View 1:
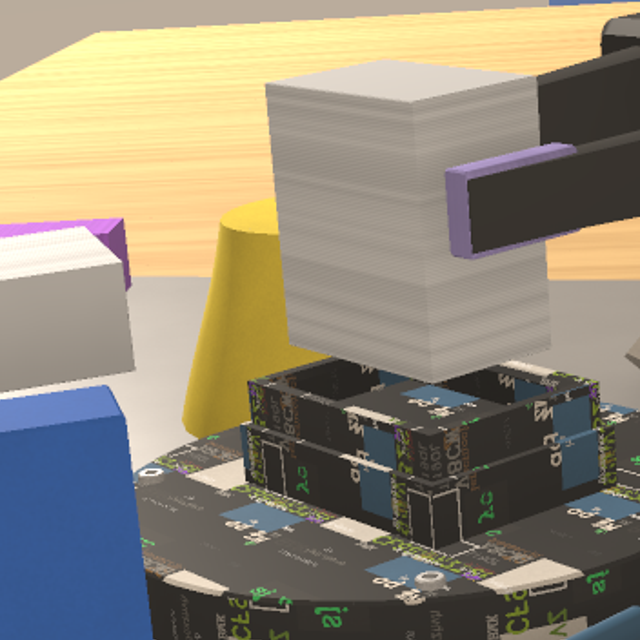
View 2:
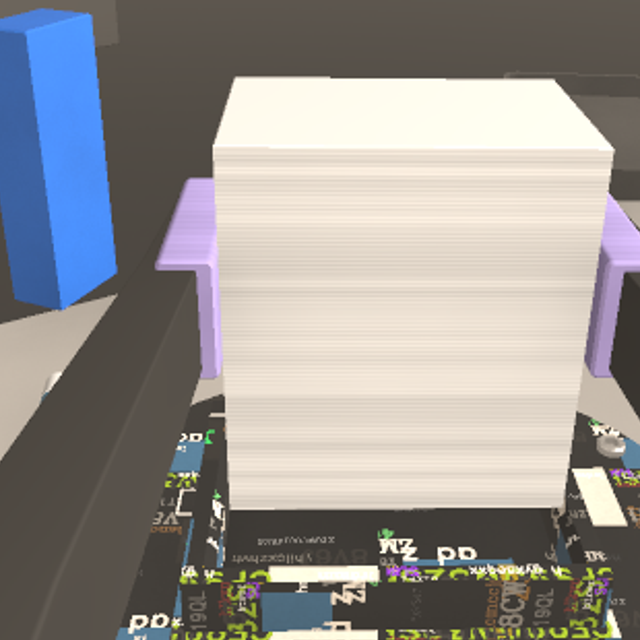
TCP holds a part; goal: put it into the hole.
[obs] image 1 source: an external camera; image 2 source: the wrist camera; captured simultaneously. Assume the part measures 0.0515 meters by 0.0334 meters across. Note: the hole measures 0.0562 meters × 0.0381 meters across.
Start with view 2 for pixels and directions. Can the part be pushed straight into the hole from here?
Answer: Yes. It's lined up and straight, so slide it straight in.
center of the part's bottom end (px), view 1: [417, 346]
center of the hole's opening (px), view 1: [419, 381]
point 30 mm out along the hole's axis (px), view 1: [409, 249]
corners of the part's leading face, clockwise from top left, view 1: [289, 345], [404, 313], [551, 348], [432, 384]
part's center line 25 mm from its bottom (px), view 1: [409, 236]
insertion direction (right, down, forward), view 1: [0.08, 0.94, 0.34]
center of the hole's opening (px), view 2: [388, 478]
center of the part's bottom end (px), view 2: [389, 443]
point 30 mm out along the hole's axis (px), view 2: [394, 329]
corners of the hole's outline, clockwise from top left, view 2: [235, 415], [525, 414], [574, 555], [215, 559]
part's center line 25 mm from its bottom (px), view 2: [395, 315]
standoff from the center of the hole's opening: 7.8 mm
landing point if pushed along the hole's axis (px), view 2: [388, 479]
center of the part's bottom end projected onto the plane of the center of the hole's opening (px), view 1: [420, 380]
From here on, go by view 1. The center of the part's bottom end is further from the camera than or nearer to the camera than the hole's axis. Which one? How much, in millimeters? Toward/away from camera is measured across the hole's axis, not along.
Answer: 0.2 mm further
